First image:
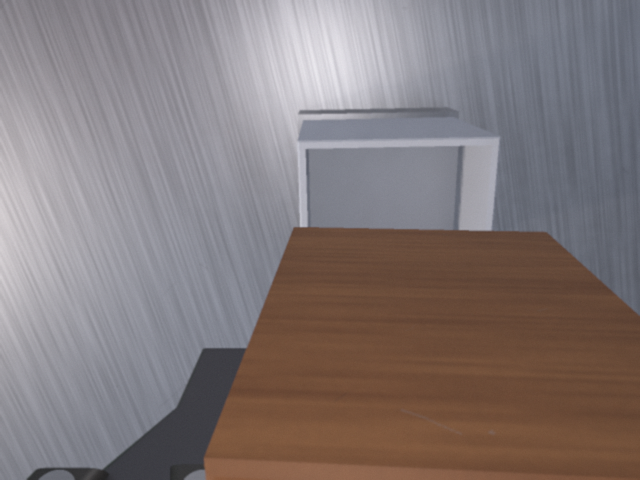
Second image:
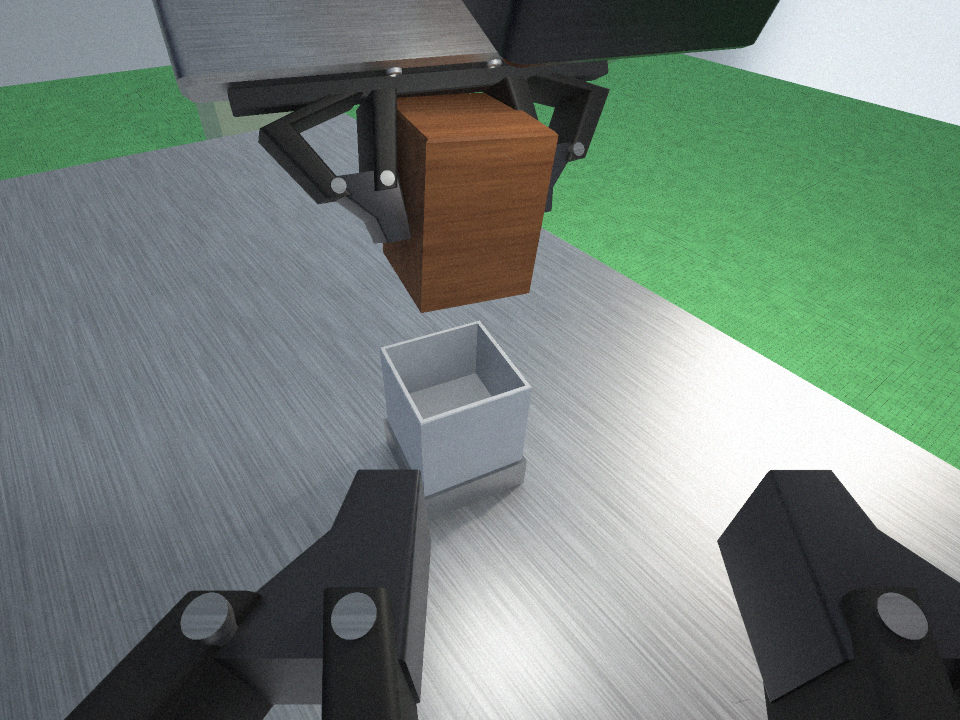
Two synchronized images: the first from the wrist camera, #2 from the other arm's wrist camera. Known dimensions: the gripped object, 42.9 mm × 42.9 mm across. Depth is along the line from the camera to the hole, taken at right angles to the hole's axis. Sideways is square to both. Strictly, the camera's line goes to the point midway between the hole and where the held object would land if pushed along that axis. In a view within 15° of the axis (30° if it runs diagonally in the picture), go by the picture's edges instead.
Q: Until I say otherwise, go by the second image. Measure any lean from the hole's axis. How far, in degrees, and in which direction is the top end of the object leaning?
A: 3.6° to the right
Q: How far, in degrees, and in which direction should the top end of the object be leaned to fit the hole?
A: 3.6° to the left
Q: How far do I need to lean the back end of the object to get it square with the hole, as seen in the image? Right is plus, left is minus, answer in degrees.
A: -3.6°
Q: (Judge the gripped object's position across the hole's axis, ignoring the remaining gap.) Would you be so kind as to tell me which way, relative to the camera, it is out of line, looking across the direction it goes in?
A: Away from the camera
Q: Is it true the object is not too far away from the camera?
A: No
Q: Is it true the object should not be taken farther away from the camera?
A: Yes
